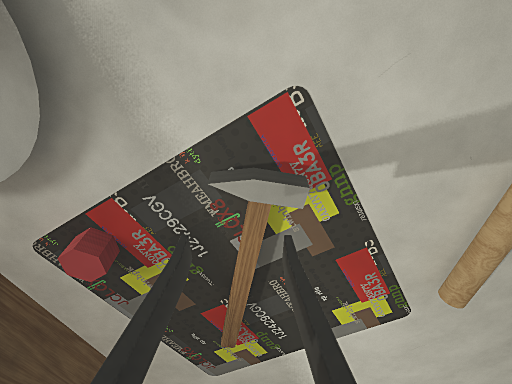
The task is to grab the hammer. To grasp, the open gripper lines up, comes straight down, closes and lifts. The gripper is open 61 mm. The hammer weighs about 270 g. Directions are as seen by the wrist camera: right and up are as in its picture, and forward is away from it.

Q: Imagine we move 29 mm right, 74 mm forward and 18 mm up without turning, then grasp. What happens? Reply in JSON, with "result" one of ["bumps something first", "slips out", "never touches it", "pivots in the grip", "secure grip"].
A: {"result": "secure grip"}

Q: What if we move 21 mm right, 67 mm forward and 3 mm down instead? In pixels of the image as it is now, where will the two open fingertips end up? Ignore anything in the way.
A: (231, 235) and (298, 236)

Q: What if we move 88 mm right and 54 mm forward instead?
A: (308, 234) and (379, 234)
